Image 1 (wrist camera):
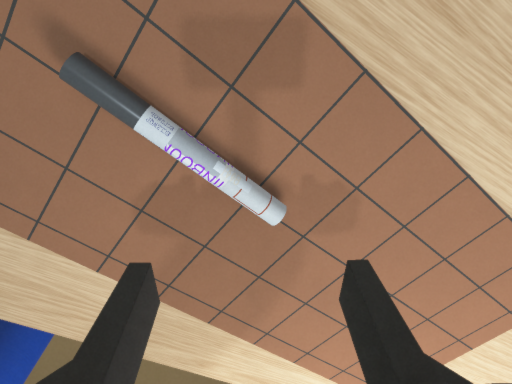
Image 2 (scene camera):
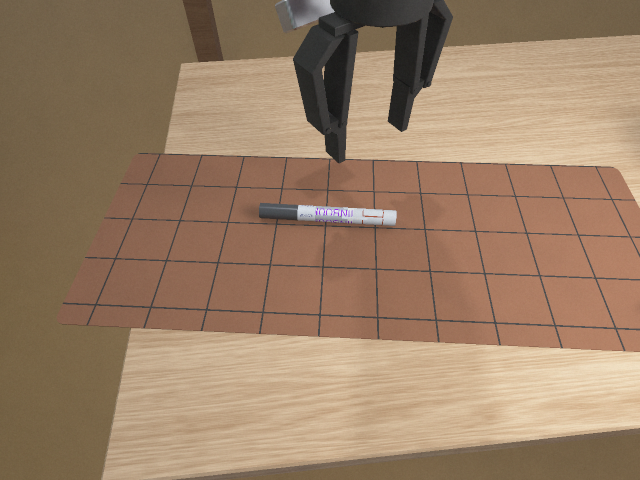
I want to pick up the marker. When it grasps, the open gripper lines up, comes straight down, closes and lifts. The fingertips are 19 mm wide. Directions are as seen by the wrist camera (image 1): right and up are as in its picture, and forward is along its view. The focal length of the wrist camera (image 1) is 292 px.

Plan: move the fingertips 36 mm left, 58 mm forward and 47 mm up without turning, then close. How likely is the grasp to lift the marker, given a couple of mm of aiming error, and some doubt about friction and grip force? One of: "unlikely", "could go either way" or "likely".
unlikely

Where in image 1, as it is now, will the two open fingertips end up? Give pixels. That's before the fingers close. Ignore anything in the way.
(125, 161) and (243, 161)

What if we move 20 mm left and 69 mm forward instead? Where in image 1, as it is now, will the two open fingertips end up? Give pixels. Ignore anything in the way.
(162, 245) and (272, 244)
